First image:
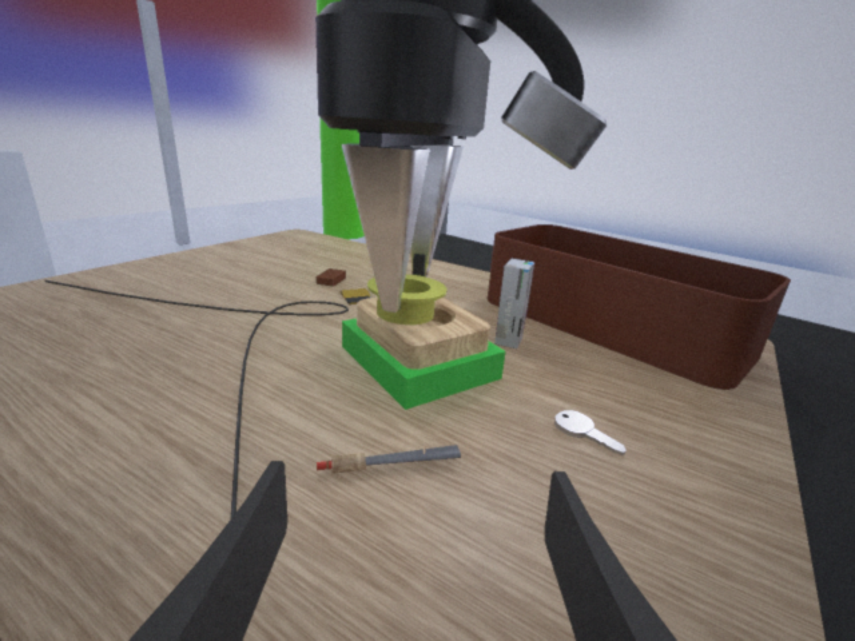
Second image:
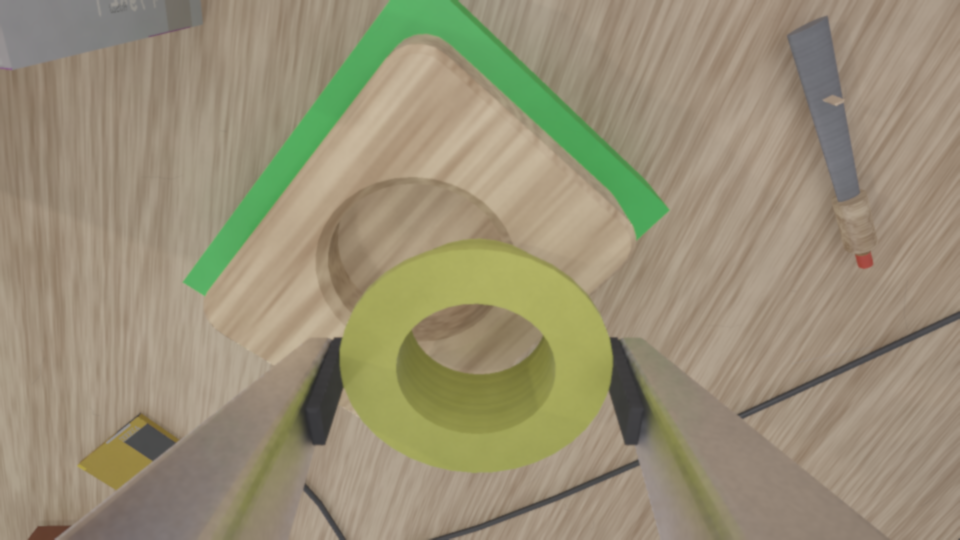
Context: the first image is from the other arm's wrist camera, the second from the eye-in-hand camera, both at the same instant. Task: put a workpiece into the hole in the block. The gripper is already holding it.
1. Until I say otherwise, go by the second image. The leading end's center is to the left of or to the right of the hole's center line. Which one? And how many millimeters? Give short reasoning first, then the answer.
Leading end at [477, 318], hole at [416, 273]
Gap along the axis ≈ 2.9 mm
Pushed straight in, it lands at [477, 310]
Its miss has a component of 63.1 px to the right
Scale that way ≈ 4.96 px/mm
Offset = 63.1 / 4.96 = 12.7 mm
Answer: 12.7 mm right
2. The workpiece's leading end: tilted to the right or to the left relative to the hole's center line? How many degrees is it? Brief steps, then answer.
Leading end at [477, 318]
10 mm back along its center line: [476, 346]
If it were straight, that would be at [478, 347]
The difference has a component of 2.0 px to the left
At about 5.38 px/mm, that's 2.0 / 5.38 = 0.4 mm
Its back end leans asin(0.4 / 10) = 2° that way, so its leading end points to the right
Answer: 2 degrees right
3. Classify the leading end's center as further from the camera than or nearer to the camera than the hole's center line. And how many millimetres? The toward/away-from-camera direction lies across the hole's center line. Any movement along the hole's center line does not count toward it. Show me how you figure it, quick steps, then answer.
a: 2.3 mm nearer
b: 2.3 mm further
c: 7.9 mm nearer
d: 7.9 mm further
The second image: leading end at [477, 318], hole at [416, 273]
The first image: leading end at [405, 313], hole at [424, 313]
Let g be the gap along the axis, d the offset away from the second image's camera, and s the offset to the right in the second image
s ≈ 12.7 mm
In the second image it looks 6.9 mm out along the axis: 0.48 g + 0.87 d - 0.1 s = 6.9
In the first image it looks -1.0 mm out along the axis: 0.92 g + 0.13 d - 0.36 s = -1.0
Solving: g = 2.8 mm, d = 7.9 mm
Answer: d
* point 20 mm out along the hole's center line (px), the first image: [426, 283]
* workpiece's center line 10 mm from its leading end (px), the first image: [406, 298]
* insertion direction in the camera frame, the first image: [-0.06, 0.92, 0.40]
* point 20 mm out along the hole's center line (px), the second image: [407, 329]
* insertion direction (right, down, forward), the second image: [-0.02, -0.47, 0.88]
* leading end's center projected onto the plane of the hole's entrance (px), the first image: [405, 318]
